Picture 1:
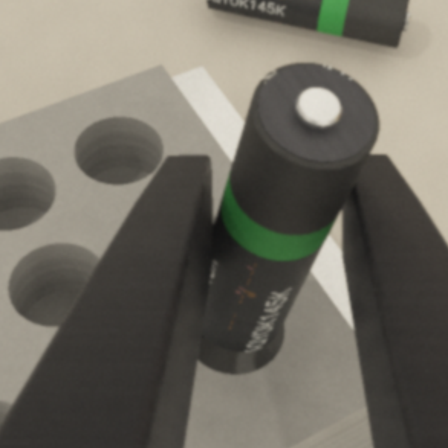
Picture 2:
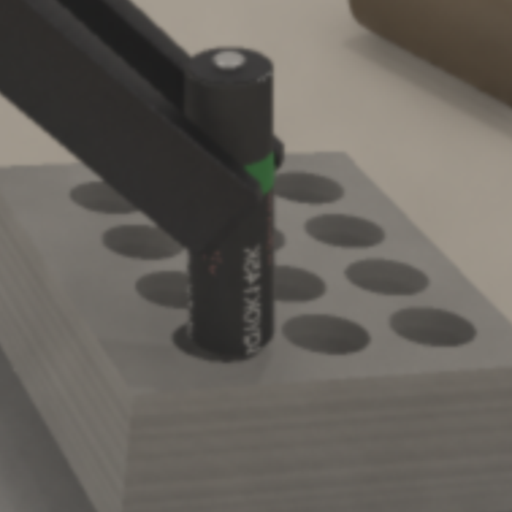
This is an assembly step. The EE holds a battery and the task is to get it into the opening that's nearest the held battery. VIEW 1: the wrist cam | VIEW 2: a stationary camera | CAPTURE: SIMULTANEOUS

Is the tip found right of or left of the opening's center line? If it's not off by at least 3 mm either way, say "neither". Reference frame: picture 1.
neither
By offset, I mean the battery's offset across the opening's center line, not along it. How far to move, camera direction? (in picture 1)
2.4 mm toward the camera.
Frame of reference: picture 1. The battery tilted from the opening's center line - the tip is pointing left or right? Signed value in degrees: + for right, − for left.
-7
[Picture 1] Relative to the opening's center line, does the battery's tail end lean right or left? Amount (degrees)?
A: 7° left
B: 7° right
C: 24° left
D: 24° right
B
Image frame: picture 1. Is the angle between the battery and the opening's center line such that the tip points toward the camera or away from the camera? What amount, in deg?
4° away
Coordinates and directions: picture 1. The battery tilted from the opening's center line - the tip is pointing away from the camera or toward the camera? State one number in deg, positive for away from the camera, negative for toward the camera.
4
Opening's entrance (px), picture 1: x=234, y=329
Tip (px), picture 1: x=237, y=308
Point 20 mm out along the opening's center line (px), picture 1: x=241, y=255
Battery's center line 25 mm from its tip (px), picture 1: x=270, y=226
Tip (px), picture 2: x=231, y=333
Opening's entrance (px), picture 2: x=216, y=341
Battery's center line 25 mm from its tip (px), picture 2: x=230, y=202
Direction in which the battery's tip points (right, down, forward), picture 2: [0.03, 0.91, 0.42]
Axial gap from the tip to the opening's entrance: 2.1 mm
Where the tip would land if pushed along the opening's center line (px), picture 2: x=230, y=344
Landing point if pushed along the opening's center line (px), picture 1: x=237, y=315
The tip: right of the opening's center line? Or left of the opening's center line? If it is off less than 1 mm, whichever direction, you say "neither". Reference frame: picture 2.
Right
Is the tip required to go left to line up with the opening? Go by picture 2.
Yes
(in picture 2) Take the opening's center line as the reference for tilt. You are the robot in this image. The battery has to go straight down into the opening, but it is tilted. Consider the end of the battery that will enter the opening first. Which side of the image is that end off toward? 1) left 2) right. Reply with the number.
2
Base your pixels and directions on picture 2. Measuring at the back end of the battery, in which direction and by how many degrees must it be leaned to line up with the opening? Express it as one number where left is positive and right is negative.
-6°
